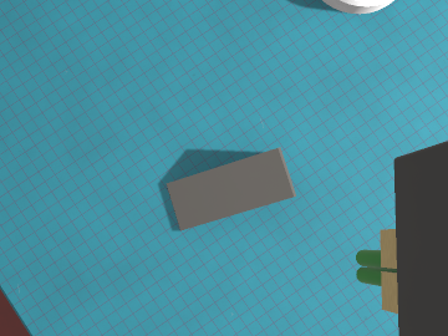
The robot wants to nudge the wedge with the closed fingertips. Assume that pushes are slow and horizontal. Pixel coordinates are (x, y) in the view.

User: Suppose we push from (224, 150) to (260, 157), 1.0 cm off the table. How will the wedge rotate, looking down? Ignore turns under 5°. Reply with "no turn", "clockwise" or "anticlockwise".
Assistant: clockwise
